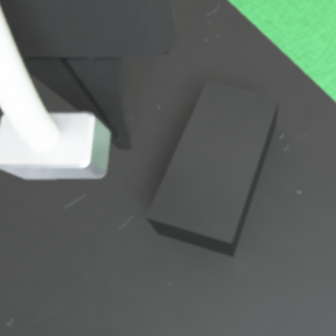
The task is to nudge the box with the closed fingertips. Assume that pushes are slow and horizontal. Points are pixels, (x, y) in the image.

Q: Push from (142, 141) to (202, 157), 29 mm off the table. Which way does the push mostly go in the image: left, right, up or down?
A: right

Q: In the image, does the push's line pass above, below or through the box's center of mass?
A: Through it

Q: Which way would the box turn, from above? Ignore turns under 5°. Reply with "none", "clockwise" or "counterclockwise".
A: none
